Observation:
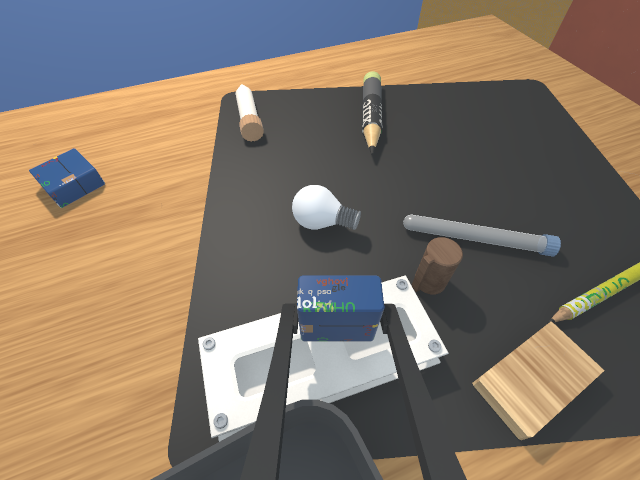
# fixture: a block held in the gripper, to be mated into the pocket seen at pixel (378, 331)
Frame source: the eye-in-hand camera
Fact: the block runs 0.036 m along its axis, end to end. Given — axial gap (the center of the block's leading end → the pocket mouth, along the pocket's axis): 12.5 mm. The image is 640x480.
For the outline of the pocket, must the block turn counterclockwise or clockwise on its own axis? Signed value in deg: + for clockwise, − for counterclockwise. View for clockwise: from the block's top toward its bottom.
-18

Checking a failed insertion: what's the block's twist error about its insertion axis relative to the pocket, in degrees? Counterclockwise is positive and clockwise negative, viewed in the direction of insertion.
-18°

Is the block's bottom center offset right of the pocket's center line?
no

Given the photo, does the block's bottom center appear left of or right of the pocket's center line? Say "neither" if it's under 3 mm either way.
left

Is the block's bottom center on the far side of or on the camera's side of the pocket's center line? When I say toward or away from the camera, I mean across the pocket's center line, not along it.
camera's side

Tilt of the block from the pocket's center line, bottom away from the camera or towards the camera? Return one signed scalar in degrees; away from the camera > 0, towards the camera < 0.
0

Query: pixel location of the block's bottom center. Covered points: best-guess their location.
(337, 325)

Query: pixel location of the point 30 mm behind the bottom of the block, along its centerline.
(339, 298)

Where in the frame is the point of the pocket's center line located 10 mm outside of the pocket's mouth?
(380, 324)

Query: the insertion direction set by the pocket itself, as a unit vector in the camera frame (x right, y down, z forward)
[0.00, 0.59, 0.81]

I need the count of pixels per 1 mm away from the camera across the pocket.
1.7

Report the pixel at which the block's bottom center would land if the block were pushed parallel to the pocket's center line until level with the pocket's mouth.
(336, 334)

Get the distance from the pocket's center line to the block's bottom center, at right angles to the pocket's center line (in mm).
22.9 mm
